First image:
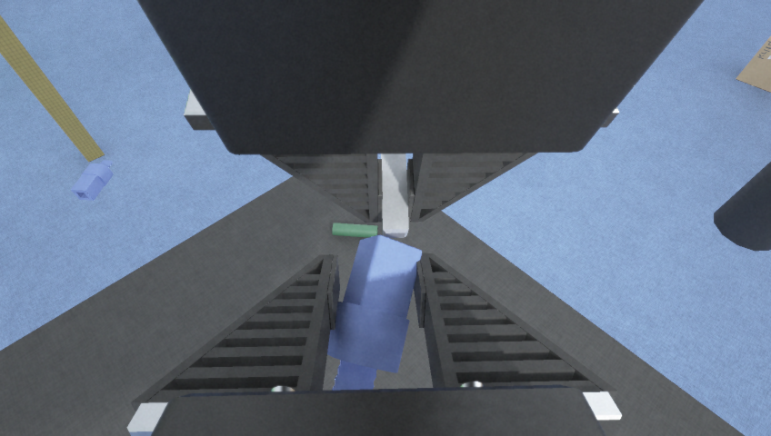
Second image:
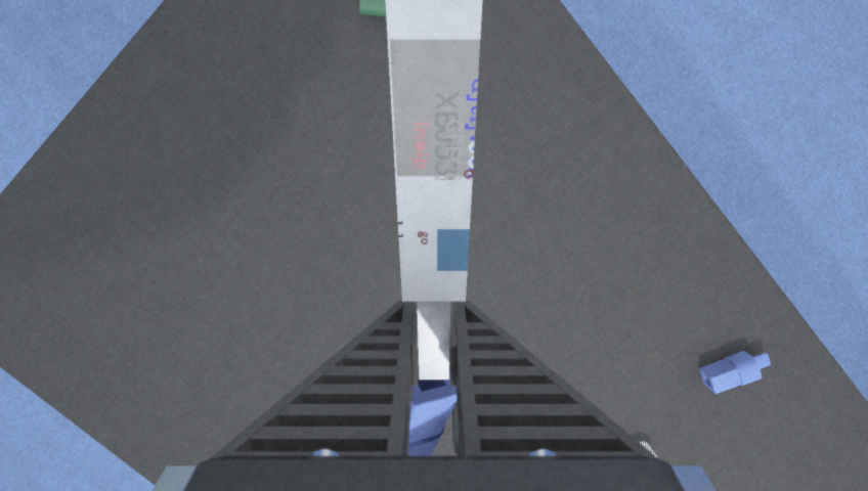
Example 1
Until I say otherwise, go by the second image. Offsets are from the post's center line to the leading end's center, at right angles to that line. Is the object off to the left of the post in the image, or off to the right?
It's off to the left.
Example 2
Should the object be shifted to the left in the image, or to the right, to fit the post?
It should be shifted to the right.
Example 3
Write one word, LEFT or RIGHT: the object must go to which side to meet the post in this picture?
RIGHT
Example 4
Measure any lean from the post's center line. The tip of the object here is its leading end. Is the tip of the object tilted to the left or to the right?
The tip is tilted to the right.
